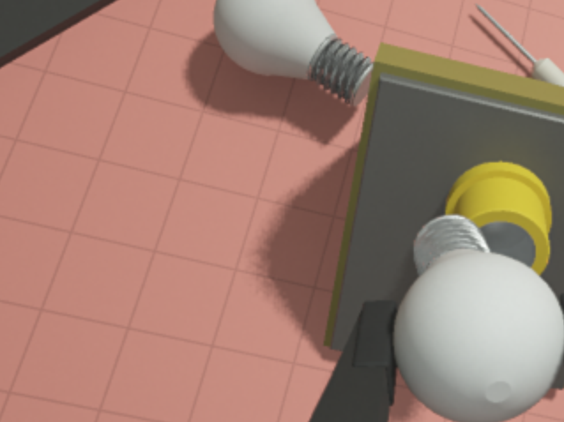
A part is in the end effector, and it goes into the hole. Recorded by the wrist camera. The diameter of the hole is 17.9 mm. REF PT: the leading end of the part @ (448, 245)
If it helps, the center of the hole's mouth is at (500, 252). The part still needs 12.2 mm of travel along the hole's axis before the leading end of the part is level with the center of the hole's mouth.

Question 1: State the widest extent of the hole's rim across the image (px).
71 px
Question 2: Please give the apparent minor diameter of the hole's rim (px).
61 px
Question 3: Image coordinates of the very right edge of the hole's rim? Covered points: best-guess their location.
(536, 252)
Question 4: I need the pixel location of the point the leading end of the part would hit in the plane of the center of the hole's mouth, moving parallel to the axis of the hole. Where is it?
(449, 221)
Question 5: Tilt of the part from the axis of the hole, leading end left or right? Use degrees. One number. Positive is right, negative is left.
-11
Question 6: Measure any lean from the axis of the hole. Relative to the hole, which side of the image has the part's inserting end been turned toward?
Left
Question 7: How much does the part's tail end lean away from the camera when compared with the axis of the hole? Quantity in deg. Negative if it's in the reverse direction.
-1
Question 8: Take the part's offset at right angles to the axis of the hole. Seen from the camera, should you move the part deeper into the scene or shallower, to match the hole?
Deeper
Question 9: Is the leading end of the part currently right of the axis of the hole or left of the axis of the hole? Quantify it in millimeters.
Left, 12 mm
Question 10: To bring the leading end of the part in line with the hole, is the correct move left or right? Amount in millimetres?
Right, 12 mm
